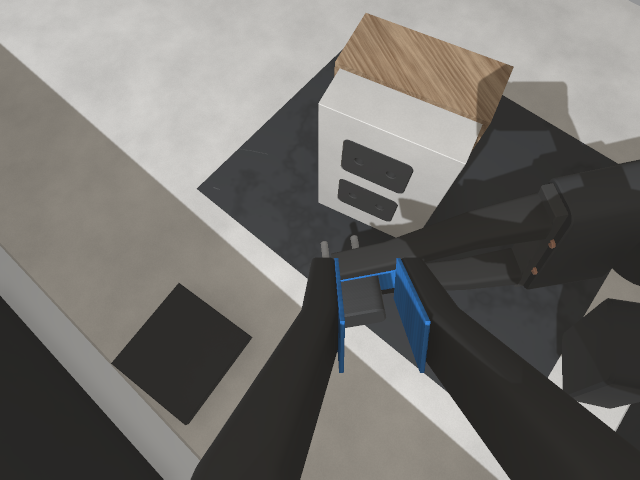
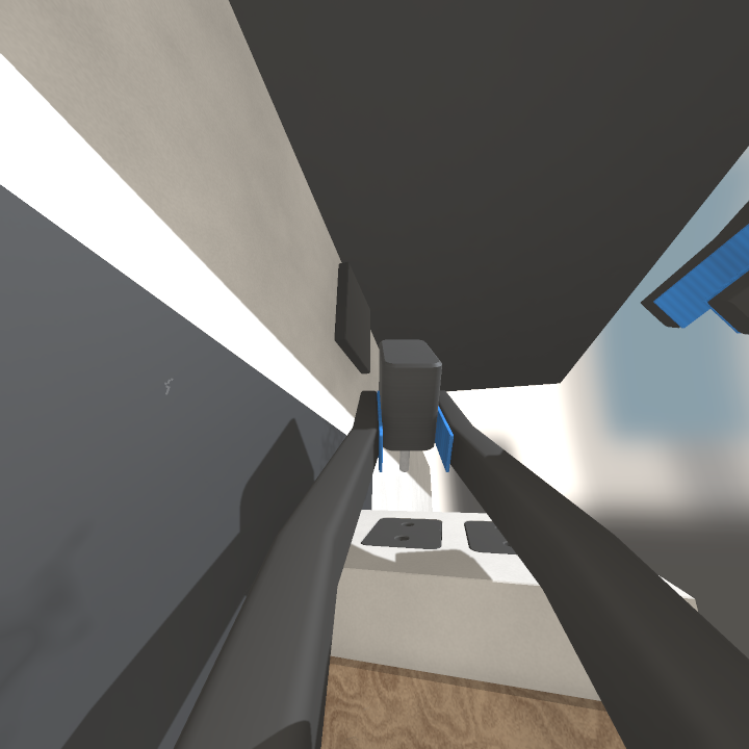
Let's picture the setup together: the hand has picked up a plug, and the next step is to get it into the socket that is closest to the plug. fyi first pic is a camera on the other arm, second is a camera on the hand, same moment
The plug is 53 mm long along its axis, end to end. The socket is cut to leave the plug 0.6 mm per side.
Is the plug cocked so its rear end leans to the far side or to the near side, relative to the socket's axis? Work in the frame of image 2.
near side
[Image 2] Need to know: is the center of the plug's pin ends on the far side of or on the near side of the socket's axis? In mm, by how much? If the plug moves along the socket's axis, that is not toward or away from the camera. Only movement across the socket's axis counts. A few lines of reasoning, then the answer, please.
Image 2: leading end at (401, 456), socket at (405, 530)
Image 1: leading end at (338, 239), socket at (365, 201)
Let g be the gap along the axis, d the offset away from image 2's camera, and s the offset to the right in image 2
s ≈ 0.4 mm
In image 2 it looks 31.4 mm out along the axis: 0.96 g + 0.28 d = 31.4
In image 1 it looks -4.4 mm across the axis (right is positive): -0.97 d - 0.24 s = -4.4
Solving: g = 31.4 mm, d = 4.4 mm
Answer: 4.4 mm to the far side
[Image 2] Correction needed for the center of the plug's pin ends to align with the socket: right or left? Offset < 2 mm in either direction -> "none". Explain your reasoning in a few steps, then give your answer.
Leading end at (401, 456), socket at (405, 530)
Gap along the axis ≈ 31.4 mm
Pushed straight in, it lands at (405, 527)
Its miss has a component of 0.9 px right
Scale that way ≈ 2.23 px/mm
Offset = 0.9 / 2.23 = 0.4 mm
Answer: none
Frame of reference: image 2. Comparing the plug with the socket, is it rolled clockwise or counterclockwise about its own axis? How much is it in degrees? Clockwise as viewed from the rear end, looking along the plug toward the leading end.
14° counterclockwise
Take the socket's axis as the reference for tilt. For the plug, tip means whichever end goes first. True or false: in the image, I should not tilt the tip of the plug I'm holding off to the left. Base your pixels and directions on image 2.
True
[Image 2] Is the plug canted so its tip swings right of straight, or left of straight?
Left
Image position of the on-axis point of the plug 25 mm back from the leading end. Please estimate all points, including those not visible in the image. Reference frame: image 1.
(344, 275)
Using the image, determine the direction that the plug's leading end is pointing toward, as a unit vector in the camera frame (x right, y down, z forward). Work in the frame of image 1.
[-0.10, -0.86, 0.49]
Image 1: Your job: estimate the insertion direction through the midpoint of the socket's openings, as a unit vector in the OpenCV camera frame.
[0.45, -0.84, 0.31]
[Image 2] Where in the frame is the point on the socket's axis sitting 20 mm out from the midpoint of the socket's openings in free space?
(402, 483)
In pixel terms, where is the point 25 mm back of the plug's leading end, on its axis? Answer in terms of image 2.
(404, 410)
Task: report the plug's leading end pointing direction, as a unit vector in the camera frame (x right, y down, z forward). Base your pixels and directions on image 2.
[0.00, 0.93, 0.36]
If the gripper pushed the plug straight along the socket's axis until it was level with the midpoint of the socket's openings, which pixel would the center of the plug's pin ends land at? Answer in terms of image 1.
(359, 198)
